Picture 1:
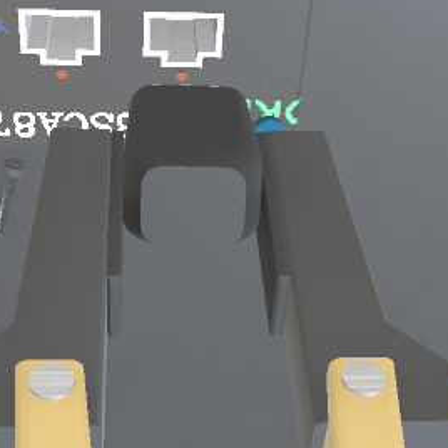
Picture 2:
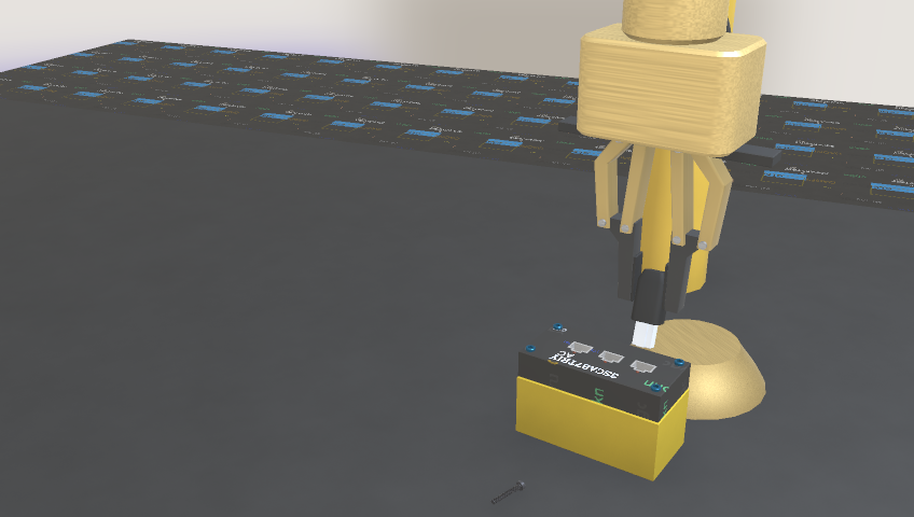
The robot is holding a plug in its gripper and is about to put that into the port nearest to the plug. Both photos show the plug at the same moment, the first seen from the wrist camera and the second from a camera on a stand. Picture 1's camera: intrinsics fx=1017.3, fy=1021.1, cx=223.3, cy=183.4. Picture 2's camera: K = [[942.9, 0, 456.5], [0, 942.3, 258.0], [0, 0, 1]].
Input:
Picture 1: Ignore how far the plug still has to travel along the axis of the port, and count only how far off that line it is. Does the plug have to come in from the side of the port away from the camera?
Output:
Yes
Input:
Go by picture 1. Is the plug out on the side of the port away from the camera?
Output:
Yes
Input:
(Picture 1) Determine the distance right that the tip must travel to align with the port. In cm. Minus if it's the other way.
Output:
+0.02
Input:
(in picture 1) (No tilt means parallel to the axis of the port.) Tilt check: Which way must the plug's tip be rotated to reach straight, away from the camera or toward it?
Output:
The tip must be rotated 19° toward the camera.
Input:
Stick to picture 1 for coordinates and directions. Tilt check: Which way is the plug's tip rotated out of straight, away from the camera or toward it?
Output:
The tip is rotated 19° away from the camera.
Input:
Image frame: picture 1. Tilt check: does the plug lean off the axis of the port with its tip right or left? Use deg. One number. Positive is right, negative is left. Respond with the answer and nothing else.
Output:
0
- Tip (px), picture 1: (186, 103)
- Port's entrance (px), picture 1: (183, 34)
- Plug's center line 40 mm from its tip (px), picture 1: (192, 189)
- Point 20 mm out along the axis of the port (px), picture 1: (187, 99)
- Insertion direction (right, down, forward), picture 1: [-0.06, -0.63, 0.77]
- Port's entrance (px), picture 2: (643, 366)
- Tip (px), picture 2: (642, 345)
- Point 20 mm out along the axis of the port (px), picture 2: (645, 337)
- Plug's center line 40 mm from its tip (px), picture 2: (654, 281)
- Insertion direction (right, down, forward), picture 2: [0.01, 0.91, 0.40]
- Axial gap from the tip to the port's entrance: 1.60 cm
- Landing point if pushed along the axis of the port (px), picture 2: (641, 368)
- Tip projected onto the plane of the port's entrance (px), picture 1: (183, 52)
